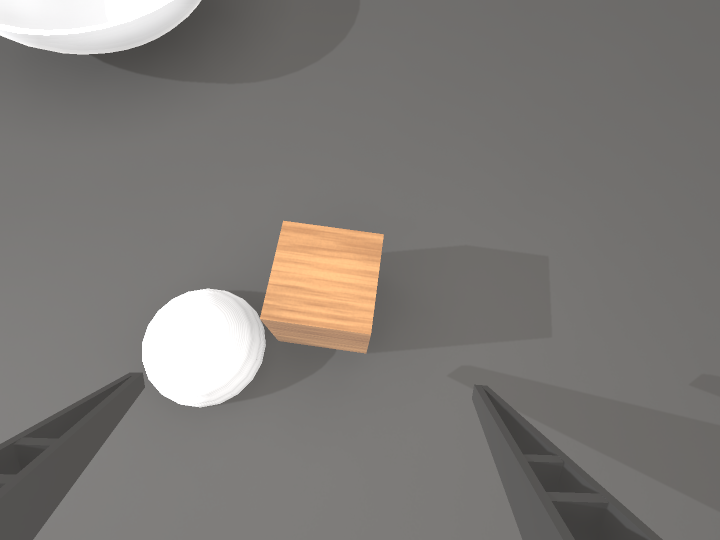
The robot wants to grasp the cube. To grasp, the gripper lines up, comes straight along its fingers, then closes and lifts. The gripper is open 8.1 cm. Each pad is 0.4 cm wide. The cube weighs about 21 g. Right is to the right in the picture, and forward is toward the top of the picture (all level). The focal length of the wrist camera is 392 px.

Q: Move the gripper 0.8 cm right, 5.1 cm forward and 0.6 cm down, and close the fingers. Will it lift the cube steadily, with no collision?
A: No
